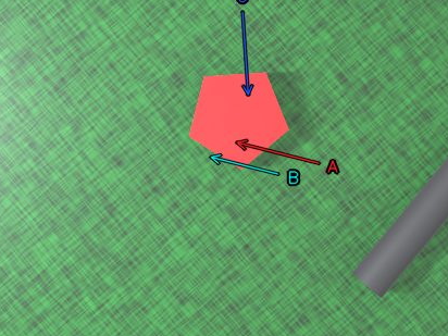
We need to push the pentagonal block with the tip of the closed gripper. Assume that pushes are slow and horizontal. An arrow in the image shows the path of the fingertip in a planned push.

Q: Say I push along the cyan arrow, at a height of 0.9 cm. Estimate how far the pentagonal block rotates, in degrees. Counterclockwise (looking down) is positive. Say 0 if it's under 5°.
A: -36
